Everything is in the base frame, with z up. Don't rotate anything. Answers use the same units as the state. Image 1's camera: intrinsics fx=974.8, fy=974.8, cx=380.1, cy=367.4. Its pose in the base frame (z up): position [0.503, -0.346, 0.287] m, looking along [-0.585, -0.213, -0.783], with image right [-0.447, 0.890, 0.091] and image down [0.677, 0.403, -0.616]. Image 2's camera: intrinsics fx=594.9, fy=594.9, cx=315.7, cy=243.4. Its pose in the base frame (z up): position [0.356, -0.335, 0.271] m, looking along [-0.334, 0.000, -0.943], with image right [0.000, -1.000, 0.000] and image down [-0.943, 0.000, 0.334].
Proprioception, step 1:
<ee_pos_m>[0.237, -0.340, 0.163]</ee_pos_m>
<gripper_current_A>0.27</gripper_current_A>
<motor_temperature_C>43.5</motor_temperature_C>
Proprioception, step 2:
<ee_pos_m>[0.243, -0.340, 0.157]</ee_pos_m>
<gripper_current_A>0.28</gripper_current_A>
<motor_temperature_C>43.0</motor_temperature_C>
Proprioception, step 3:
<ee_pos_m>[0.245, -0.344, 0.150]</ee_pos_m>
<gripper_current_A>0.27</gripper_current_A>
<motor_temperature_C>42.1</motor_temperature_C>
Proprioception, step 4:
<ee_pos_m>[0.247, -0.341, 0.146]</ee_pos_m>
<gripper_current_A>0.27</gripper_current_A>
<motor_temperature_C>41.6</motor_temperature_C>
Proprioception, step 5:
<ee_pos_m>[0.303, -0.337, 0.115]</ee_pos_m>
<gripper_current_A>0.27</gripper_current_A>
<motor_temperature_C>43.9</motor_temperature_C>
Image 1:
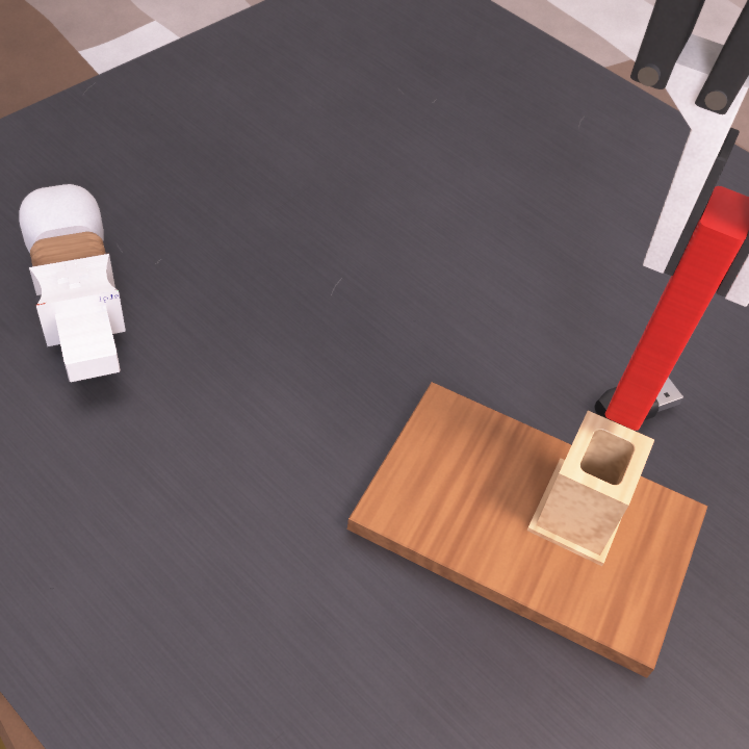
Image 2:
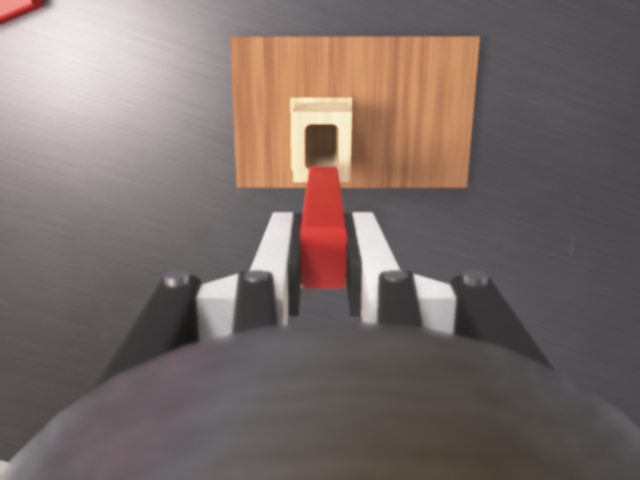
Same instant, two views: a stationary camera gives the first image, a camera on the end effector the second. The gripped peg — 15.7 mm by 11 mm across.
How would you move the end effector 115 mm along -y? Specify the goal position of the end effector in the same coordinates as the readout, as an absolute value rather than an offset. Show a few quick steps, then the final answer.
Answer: Now at [0.303, -0.337, 0.115]
Move by [0.000, -0.115, 0.000]
x: 0.303 + 0.000 = 0.303
y: -0.337 - 0.115 = -0.452
z: 0.115 + 0.000 = 0.115
=> [0.303, -0.452, 0.115]

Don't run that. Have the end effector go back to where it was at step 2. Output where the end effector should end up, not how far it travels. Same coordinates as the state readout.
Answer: [0.243, -0.340, 0.157]

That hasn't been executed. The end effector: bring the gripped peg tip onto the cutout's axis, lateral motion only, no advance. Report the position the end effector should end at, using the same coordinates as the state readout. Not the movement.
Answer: [0.316, -0.336, 0.115]
